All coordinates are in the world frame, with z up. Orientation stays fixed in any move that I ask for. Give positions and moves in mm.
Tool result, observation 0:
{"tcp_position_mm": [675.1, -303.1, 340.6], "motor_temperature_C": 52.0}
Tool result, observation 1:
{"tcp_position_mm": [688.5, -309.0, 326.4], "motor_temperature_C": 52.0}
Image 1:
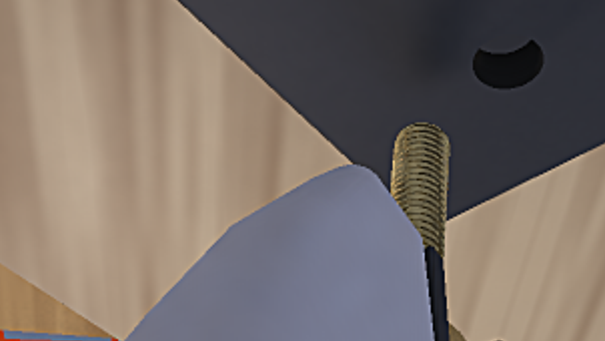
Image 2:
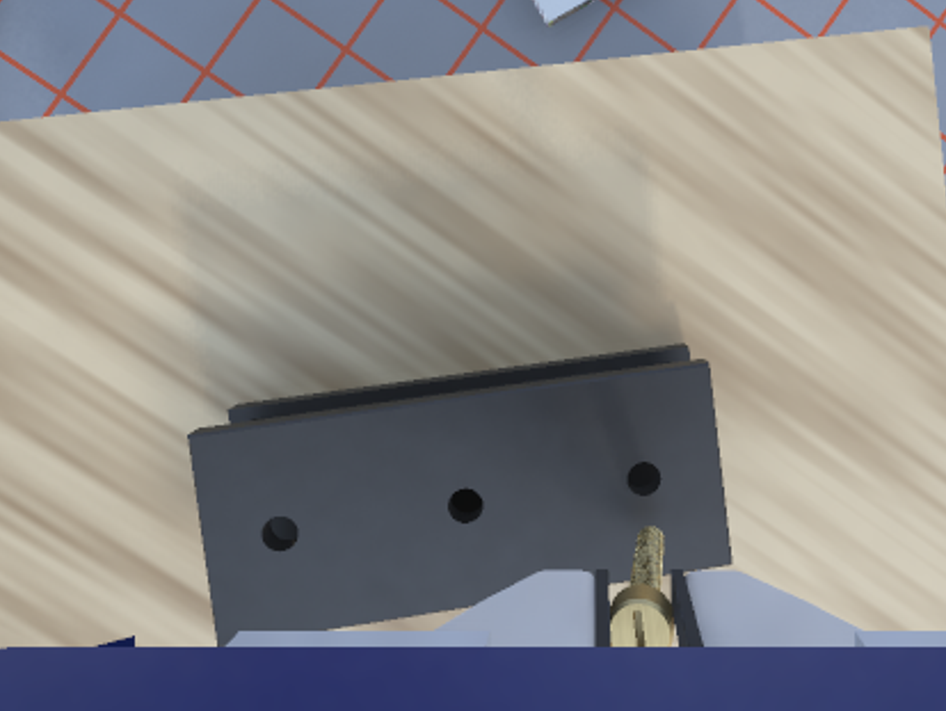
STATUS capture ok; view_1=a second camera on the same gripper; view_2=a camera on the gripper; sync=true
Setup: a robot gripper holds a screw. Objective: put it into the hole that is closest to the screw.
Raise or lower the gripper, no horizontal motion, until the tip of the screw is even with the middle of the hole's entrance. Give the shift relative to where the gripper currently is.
[0.0, 0.0, -4.2]
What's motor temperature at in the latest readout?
52.0 C
